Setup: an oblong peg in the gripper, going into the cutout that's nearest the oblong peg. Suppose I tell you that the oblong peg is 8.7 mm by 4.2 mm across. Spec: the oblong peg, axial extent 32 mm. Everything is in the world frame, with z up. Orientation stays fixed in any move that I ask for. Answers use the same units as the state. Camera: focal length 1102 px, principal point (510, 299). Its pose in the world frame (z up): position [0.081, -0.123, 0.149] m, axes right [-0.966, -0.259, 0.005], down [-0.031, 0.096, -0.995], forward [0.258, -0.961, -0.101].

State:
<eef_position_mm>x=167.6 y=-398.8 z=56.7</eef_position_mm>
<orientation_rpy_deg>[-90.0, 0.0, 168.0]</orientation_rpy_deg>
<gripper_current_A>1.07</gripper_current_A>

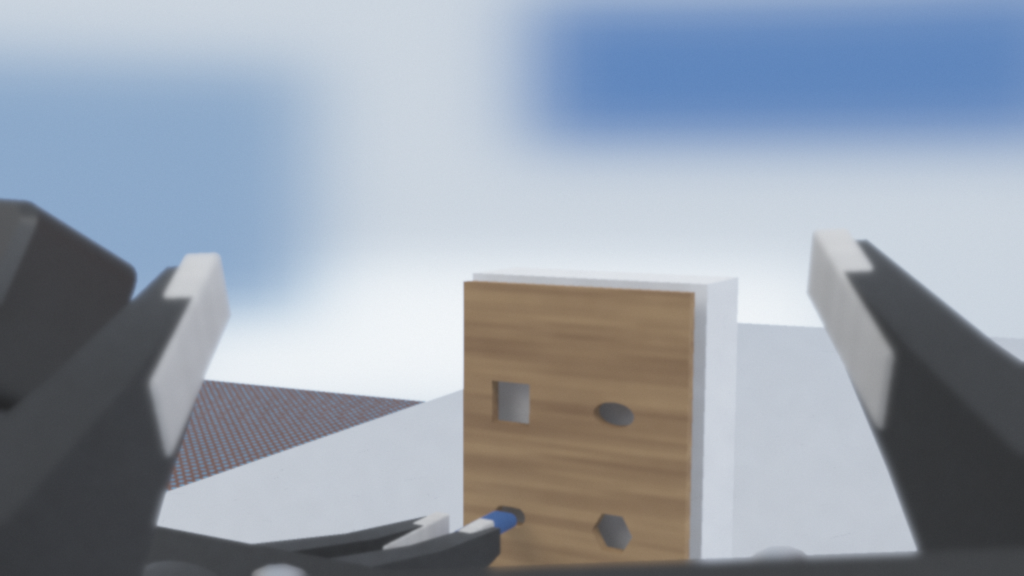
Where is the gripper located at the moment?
x=167.6 y=-398.8 z=56.7
